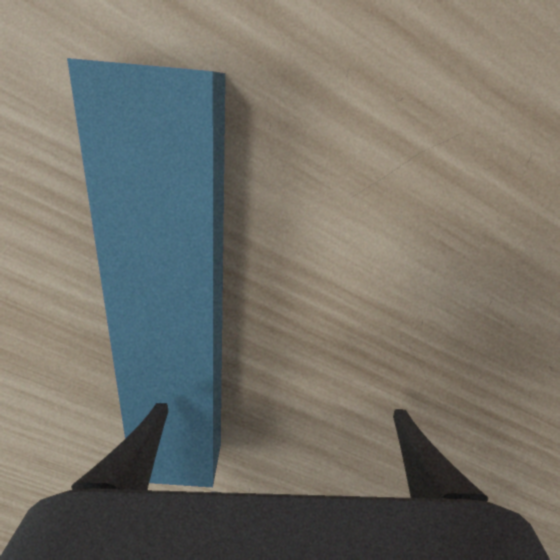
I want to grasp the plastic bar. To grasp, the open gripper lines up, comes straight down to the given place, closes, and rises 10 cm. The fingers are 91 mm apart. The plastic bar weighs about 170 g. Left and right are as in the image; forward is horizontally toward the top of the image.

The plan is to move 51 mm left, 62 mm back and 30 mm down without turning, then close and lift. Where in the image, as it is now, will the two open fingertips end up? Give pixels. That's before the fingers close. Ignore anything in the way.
[106, 447] and [270, 452]

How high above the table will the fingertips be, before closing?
6 mm

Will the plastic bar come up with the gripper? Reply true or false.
true
